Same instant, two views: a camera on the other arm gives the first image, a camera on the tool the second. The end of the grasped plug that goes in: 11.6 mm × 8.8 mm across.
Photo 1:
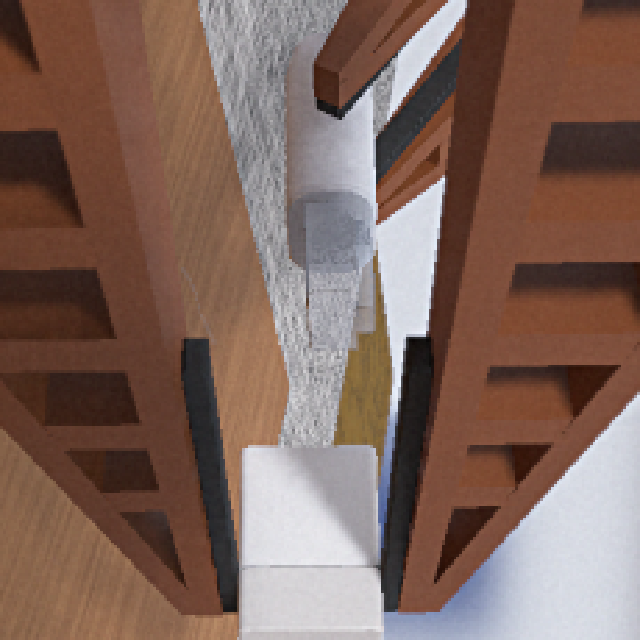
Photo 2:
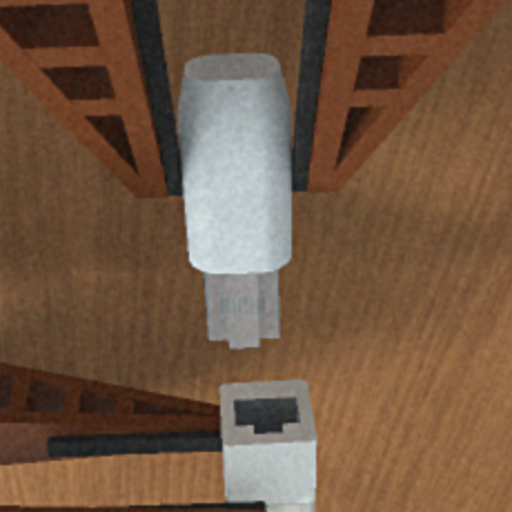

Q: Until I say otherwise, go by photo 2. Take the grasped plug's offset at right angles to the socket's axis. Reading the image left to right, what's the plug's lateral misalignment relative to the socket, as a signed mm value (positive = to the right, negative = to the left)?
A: -3.6 mm
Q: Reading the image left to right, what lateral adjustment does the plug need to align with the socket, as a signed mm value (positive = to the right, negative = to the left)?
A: +3.6 mm
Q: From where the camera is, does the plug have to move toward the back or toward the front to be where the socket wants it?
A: back
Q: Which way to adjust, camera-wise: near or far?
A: Far.
